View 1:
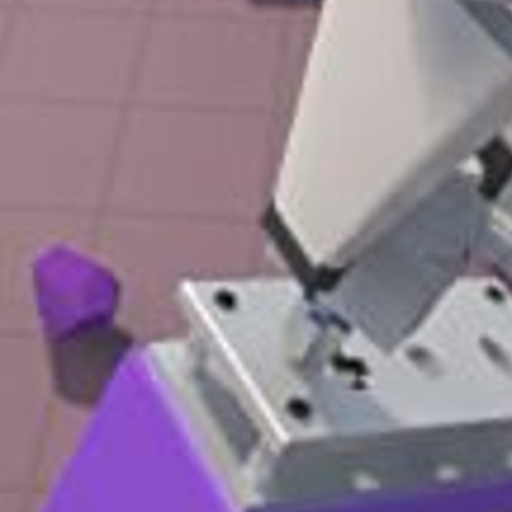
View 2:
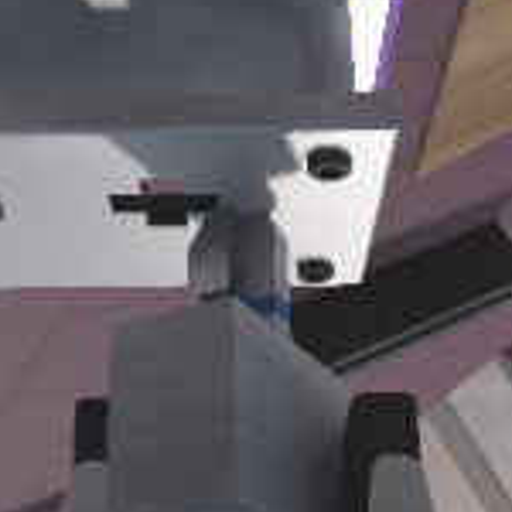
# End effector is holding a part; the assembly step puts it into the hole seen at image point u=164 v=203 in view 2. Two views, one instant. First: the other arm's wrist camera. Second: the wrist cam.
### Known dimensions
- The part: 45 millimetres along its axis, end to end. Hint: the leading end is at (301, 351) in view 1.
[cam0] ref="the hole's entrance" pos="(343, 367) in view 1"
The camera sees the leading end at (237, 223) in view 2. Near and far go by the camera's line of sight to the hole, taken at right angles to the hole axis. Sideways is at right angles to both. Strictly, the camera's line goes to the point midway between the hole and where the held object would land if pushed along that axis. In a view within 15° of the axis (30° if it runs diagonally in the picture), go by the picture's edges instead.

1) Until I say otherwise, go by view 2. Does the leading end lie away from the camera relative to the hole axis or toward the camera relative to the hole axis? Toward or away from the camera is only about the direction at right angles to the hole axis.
away

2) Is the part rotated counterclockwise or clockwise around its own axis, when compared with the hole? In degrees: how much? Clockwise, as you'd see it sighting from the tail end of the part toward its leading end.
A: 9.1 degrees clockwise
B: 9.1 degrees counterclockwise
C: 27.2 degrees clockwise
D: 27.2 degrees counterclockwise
D

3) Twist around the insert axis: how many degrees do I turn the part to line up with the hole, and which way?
27.2°, clockwise

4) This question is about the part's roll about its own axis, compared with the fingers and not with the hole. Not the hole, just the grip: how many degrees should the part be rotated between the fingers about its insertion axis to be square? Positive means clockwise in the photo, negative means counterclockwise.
27.2°

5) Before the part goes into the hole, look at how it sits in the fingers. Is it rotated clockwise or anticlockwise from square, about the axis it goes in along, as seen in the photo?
It's rotated anticlockwise from square.

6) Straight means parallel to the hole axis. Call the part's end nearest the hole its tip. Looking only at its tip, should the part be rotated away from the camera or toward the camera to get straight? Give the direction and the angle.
Toward the camera, 3.8°

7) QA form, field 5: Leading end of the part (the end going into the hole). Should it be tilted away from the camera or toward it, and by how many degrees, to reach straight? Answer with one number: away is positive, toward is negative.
-3.8°

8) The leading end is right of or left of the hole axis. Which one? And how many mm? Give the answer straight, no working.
right, 7.0 mm

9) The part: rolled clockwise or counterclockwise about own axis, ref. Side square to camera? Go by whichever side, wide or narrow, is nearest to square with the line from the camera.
counterclockwise
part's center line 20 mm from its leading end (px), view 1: (360, 263)
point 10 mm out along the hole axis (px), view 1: (371, 322)
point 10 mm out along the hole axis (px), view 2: (163, 302)
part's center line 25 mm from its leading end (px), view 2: (240, 468)
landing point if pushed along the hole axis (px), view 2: (237, 219)
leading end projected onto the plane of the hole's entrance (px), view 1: (300, 352)

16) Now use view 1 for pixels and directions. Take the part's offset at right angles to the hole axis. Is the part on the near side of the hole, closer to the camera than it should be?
Yes

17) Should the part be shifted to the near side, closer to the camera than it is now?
No
